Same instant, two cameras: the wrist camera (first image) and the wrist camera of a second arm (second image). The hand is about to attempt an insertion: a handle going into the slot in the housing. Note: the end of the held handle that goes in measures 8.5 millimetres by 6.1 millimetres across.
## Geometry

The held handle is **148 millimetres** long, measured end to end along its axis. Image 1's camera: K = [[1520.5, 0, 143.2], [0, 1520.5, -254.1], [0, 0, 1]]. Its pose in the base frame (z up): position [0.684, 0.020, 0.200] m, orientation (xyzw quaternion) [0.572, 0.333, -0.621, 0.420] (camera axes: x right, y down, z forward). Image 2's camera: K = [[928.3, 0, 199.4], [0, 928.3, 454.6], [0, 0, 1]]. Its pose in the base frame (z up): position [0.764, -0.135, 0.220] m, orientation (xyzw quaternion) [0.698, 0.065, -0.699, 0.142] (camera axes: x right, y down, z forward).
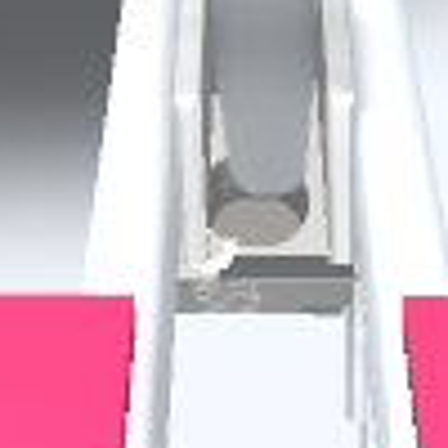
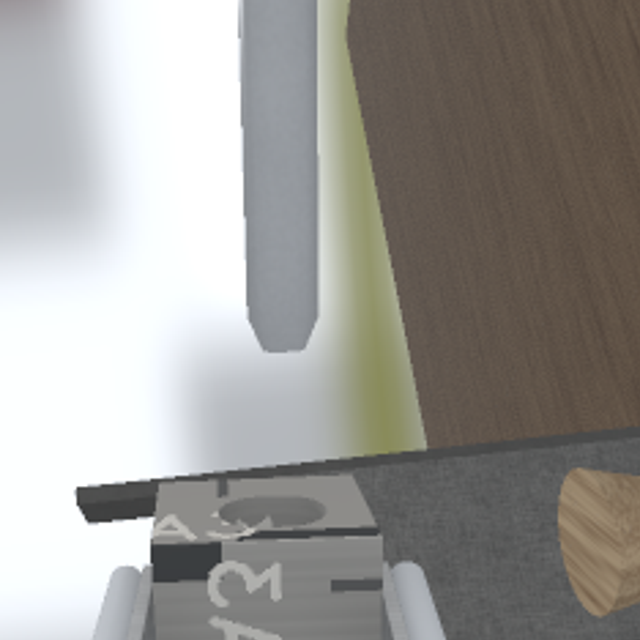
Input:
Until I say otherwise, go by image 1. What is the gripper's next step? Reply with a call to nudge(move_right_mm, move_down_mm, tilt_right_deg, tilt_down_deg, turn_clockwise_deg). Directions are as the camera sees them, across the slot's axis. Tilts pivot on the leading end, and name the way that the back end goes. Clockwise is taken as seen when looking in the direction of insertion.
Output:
nudge(-1.8, -0.2, 0, 0, 0)
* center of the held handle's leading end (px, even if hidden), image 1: (267, 171)
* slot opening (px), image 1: (254, 199)
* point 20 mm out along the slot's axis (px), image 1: (252, 171)
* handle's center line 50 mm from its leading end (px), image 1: (264, 67)
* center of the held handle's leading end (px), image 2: (283, 349)
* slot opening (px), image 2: (272, 511)
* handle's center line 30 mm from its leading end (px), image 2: (278, 80)
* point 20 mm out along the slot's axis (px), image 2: (268, 354)
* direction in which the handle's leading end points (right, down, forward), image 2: [0.05, 0.96, 0.29]
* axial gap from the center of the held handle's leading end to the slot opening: 20.6 mm
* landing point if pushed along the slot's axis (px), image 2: (286, 510)
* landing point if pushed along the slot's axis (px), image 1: (268, 201)
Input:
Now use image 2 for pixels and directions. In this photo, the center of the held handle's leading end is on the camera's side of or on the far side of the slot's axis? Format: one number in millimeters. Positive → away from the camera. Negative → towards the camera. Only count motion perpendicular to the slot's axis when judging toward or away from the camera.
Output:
0.0
